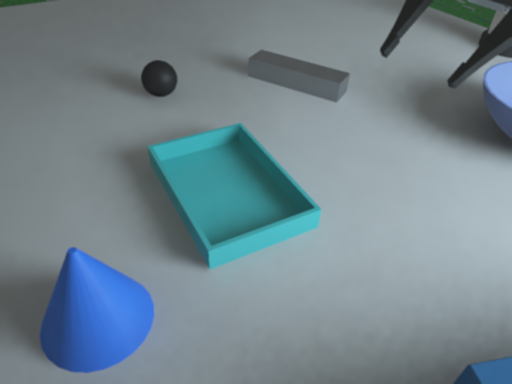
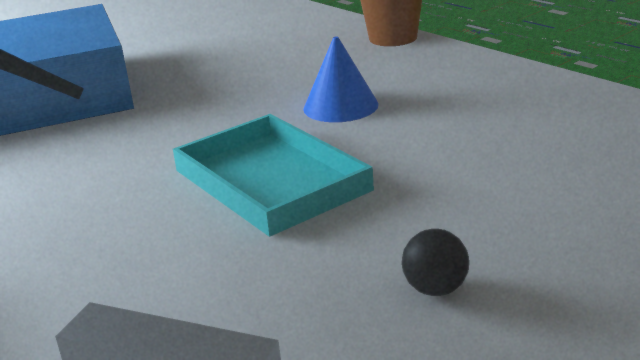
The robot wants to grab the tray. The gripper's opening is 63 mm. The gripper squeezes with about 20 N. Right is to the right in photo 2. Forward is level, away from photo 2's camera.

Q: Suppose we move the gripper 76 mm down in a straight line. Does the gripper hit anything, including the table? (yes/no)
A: no
